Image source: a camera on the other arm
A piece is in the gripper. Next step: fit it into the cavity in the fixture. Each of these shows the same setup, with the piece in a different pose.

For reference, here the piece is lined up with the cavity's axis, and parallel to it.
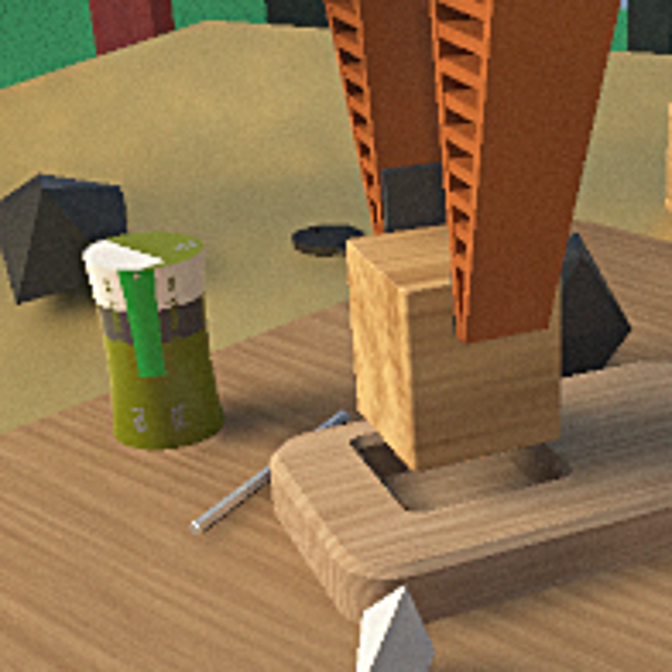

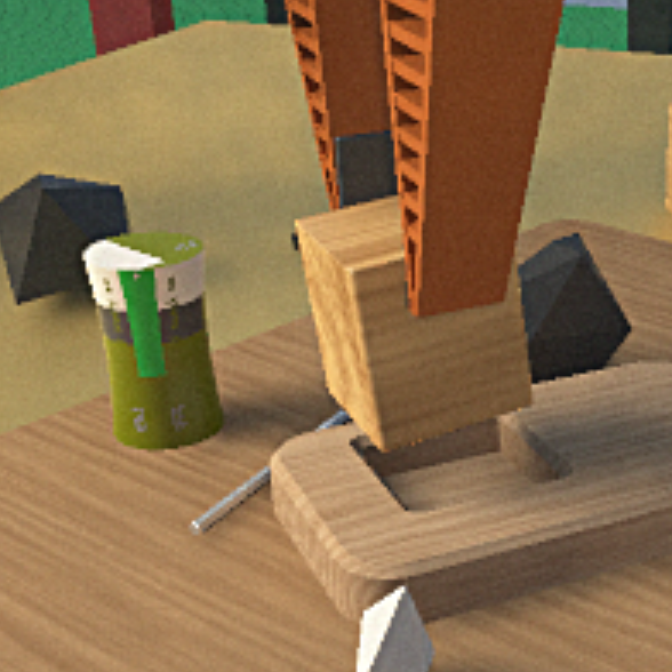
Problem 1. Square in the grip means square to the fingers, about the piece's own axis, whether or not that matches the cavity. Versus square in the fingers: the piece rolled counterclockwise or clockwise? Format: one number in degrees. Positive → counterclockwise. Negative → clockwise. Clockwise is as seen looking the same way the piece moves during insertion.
0
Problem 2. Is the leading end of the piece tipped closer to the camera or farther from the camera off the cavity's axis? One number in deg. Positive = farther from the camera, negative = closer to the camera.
2
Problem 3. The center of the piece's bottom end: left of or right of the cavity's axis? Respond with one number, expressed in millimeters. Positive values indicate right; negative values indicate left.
-5.7
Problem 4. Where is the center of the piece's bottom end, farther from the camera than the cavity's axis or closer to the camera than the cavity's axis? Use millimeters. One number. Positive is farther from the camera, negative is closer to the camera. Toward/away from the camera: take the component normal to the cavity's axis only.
-1.9
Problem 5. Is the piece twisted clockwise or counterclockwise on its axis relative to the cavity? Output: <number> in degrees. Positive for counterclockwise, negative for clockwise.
0
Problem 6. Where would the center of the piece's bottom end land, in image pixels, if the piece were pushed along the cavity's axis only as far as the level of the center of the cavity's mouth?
[432, 461]
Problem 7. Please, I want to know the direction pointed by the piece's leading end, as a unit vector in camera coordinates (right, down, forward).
[0.07, 0.87, 0.50]

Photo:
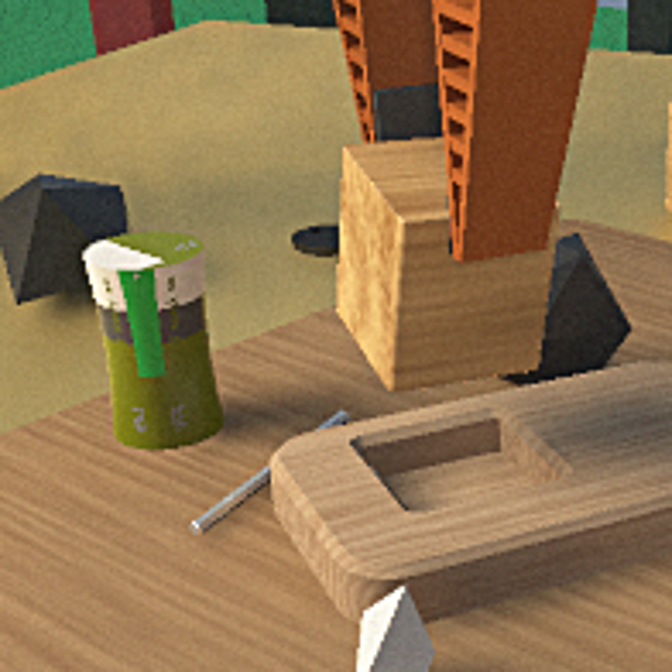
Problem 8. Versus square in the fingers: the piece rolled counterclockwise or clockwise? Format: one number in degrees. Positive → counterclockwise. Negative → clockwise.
0
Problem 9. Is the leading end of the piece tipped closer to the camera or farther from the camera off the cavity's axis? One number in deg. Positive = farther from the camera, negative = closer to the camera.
10
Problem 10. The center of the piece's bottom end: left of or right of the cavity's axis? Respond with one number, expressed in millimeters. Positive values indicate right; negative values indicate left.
-3.8
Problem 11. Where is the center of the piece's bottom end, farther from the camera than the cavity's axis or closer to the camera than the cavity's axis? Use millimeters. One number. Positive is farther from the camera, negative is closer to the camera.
8.9
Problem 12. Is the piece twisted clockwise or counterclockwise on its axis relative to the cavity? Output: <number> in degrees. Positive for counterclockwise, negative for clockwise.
0
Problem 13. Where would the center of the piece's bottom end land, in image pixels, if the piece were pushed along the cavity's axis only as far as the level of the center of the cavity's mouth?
[441, 437]
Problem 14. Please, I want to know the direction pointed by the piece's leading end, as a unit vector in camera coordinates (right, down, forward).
[-0.16, 0.80, 0.58]

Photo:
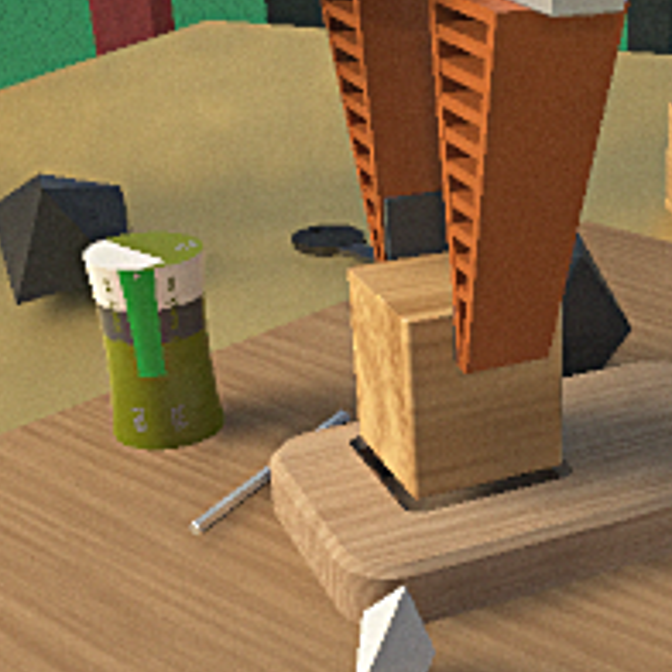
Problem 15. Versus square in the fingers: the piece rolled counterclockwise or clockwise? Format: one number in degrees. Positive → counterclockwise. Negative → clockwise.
0
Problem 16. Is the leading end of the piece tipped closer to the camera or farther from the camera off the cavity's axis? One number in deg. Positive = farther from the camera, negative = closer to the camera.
0
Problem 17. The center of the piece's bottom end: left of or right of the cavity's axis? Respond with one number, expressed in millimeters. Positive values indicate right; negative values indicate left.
0.0
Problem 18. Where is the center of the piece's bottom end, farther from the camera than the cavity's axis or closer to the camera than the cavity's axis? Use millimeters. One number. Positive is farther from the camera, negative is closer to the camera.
-0.3
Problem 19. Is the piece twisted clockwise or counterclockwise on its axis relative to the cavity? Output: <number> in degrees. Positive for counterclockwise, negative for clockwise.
0
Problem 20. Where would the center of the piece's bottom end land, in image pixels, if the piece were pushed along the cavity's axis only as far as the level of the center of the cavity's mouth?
[459, 456]
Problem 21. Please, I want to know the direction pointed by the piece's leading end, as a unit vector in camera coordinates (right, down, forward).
[-0.03, 0.89, 0.45]

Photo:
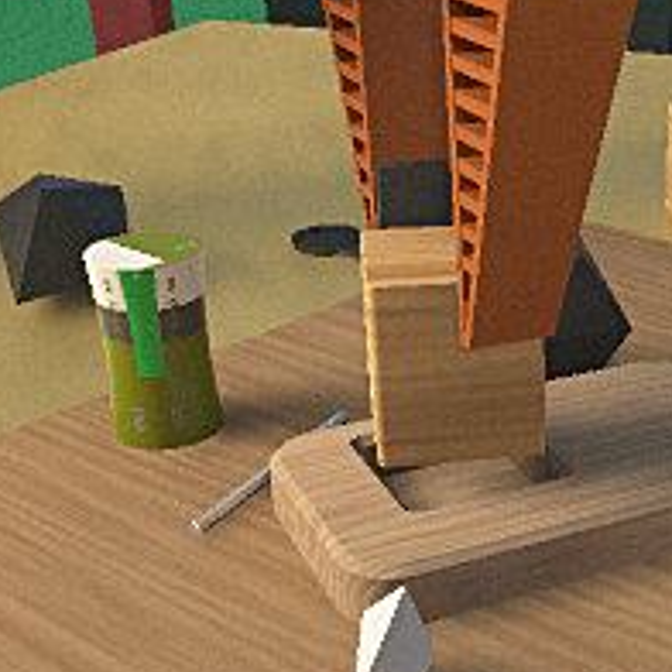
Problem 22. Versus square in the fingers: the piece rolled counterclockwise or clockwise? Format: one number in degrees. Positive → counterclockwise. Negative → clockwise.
-17
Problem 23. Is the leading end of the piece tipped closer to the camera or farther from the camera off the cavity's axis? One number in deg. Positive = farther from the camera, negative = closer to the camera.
0
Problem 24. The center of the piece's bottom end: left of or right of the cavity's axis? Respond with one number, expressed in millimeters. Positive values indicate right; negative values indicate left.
-0.6
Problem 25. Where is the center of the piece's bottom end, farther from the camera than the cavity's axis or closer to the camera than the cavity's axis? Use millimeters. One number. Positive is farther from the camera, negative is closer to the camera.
-2.4
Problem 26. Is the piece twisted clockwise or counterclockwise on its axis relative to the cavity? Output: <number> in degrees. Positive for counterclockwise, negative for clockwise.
-17
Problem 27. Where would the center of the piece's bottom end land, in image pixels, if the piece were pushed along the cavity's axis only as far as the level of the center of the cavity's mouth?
[456, 461]
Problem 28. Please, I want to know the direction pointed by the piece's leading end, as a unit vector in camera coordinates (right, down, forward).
[-0.02, 0.89, 0.46]

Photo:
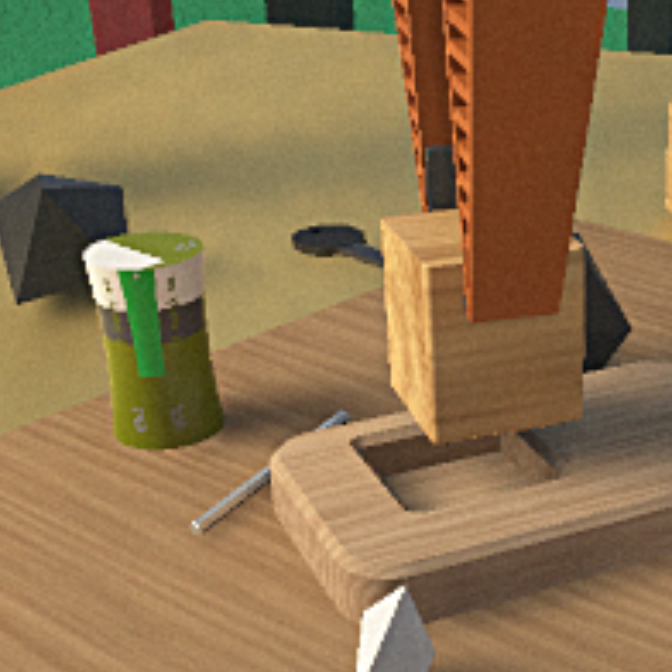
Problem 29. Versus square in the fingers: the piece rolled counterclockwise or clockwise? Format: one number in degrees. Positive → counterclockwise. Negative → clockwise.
6
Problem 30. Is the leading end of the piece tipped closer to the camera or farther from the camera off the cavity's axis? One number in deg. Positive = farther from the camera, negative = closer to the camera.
0
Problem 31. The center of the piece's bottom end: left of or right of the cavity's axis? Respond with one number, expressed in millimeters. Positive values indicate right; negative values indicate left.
5.9
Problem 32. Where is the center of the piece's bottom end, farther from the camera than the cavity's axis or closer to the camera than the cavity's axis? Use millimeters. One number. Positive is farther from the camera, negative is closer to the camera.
7.4
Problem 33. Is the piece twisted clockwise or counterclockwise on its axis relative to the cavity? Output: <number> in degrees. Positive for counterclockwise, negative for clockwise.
-5
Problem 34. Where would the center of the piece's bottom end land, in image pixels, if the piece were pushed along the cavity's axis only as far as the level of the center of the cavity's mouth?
[486, 439]
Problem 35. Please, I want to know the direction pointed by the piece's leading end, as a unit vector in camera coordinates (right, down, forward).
[-0.02, 0.89, 0.45]

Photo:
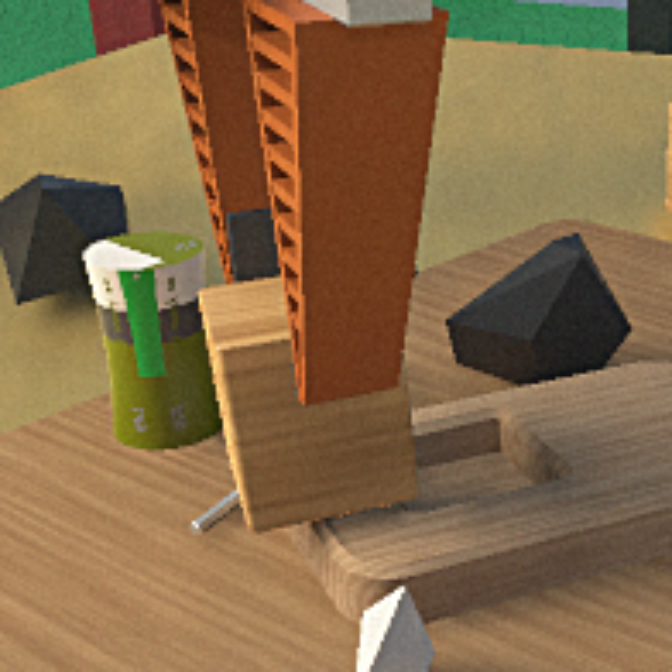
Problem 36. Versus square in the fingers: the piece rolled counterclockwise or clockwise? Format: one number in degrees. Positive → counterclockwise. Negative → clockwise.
-8
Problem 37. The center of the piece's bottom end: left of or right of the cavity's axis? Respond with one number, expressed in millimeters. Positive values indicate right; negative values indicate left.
-28.0
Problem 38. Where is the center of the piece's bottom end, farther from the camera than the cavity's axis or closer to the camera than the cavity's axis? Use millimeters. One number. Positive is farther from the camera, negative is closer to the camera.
-11.2
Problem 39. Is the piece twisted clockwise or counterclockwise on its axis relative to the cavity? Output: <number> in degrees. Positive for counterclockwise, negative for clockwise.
-8
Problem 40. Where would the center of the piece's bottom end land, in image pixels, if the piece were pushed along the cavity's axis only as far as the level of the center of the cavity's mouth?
[324, 490]
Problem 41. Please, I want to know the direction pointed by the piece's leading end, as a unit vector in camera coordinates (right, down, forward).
[0.03, 0.89, 0.46]

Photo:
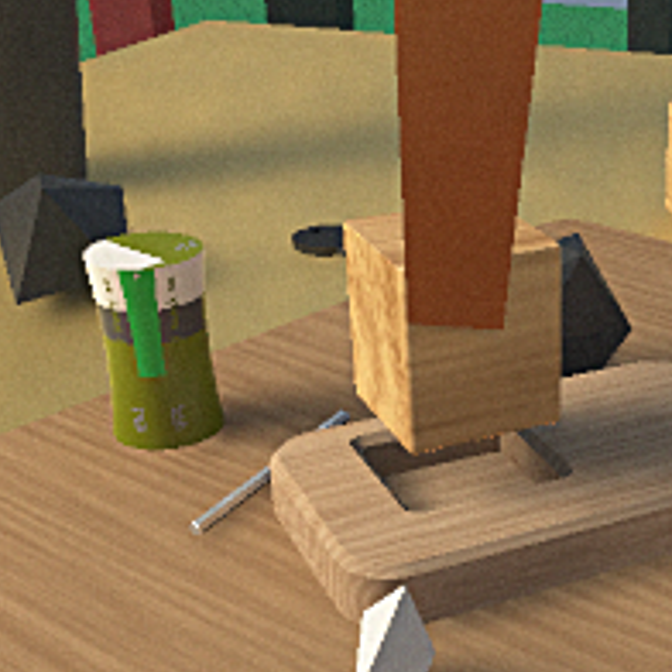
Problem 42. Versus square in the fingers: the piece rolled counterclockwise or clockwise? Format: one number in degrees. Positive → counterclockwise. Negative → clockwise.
25
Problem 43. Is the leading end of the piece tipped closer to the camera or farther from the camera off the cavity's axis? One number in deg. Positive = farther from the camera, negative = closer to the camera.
0
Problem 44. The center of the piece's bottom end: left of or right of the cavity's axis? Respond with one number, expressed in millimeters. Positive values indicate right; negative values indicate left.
-0.2
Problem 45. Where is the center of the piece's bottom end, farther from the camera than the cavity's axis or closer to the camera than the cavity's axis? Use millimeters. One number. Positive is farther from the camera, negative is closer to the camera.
-0.1
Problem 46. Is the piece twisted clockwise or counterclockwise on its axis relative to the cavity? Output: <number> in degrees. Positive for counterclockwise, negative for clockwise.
0
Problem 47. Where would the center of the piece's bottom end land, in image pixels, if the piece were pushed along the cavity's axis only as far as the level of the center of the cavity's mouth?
[458, 456]
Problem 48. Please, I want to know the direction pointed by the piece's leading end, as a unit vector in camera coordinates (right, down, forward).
[-0.02, 0.89, 0.46]
